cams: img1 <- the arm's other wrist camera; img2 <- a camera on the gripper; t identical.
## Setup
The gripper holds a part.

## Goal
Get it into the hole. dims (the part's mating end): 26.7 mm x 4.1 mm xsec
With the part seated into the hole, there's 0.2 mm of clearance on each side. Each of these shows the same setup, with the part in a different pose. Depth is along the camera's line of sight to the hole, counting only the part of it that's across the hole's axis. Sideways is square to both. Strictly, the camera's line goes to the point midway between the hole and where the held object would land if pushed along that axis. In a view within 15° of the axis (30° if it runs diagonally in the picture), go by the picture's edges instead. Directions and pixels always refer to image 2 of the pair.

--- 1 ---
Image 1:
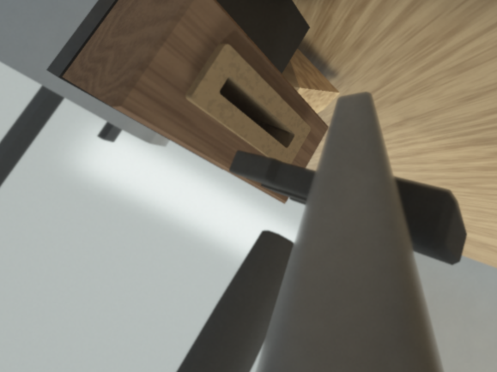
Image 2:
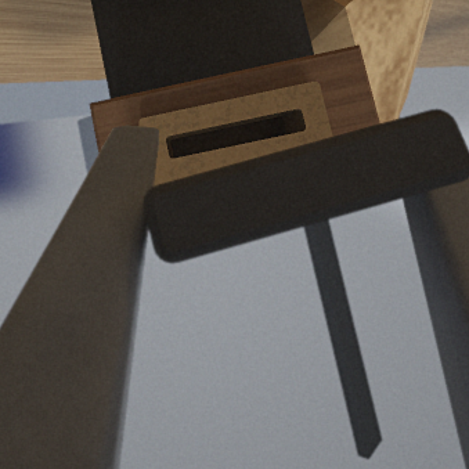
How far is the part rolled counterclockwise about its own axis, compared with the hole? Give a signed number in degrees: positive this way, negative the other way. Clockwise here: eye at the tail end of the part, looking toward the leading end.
4
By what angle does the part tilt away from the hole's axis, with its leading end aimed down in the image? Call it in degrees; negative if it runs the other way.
10
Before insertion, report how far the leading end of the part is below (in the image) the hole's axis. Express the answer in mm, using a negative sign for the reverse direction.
12.3

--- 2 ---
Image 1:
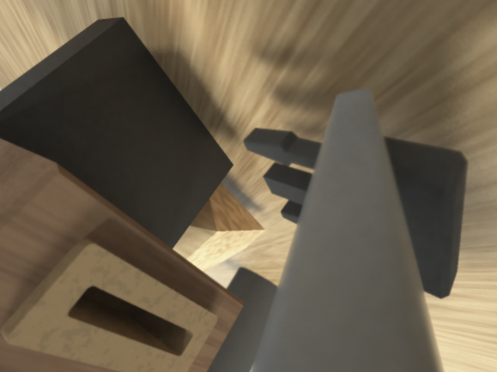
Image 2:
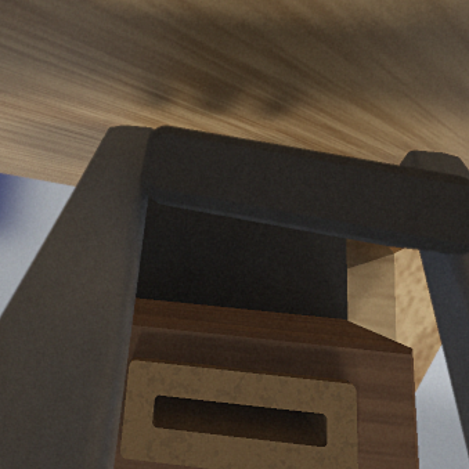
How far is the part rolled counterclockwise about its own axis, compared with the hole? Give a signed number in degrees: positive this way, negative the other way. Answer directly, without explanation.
-5
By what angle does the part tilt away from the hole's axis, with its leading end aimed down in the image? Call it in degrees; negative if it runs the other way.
-3
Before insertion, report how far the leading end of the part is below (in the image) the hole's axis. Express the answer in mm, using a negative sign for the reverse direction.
-33.1

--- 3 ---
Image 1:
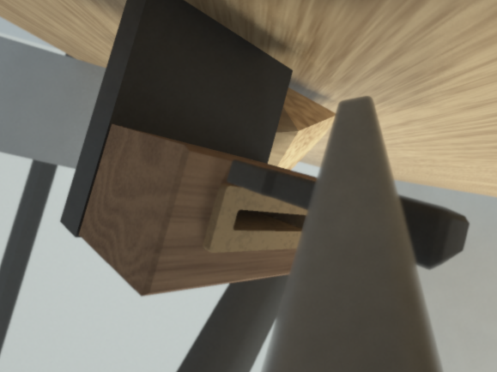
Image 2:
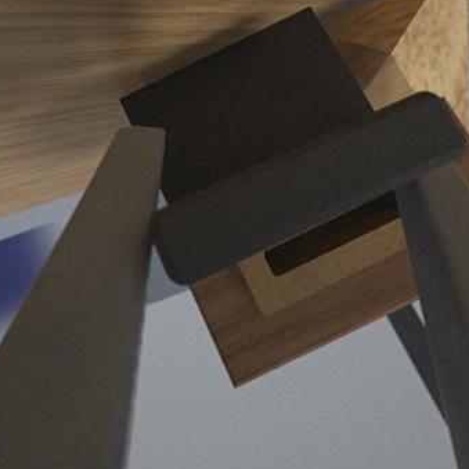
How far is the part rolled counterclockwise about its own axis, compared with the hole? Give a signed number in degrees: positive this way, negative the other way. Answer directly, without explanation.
-1
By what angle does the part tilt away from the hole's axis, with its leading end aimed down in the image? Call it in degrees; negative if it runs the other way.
2
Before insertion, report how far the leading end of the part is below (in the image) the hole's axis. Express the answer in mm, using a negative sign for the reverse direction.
-4.0

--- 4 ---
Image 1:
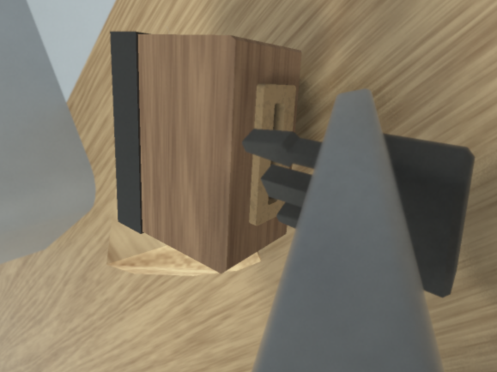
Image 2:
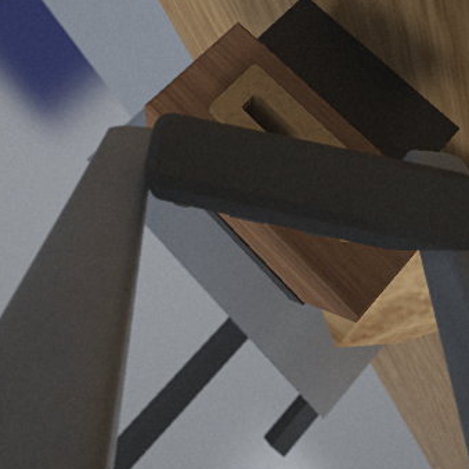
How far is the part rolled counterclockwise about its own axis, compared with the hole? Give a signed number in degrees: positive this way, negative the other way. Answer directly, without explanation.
34
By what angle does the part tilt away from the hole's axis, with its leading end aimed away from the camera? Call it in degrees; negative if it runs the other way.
0
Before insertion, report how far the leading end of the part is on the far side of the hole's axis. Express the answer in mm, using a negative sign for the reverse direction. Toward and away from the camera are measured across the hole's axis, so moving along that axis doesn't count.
-17.0

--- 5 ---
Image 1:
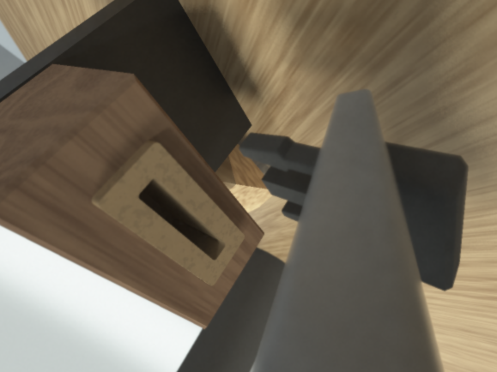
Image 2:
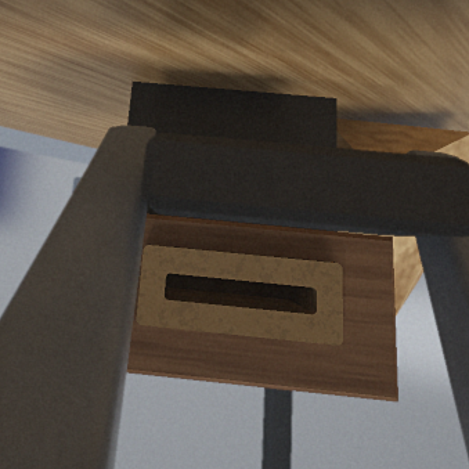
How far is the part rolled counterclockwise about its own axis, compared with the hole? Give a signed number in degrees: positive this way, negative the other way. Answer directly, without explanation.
0
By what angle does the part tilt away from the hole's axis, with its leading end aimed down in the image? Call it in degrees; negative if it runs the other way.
0
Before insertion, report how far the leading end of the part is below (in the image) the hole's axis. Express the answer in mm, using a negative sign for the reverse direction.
-14.9
